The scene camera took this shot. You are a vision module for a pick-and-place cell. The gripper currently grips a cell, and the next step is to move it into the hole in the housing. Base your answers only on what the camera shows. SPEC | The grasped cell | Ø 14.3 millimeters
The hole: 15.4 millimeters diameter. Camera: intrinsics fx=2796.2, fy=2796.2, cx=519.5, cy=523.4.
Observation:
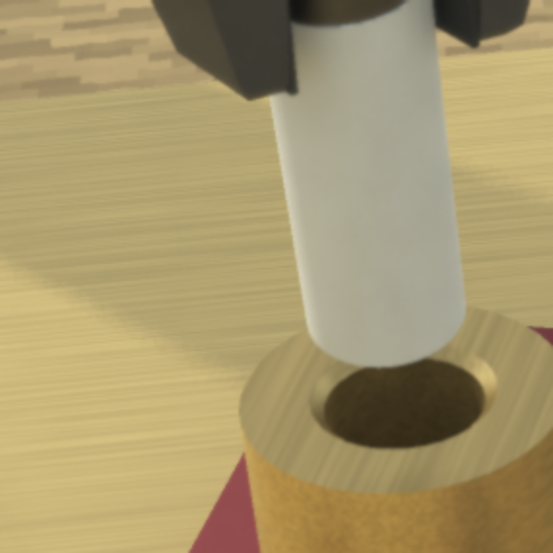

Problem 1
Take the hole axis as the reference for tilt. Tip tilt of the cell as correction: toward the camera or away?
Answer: As correction, the tip should be tilted 8° toward the camera.
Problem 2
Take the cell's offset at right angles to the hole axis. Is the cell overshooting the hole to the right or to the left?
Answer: left
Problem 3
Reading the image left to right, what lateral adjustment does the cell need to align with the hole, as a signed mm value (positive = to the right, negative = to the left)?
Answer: +0.7 mm
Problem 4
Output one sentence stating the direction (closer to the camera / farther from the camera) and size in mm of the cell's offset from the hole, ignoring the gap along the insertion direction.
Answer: The cell is 5.8 mm closer to the camera.
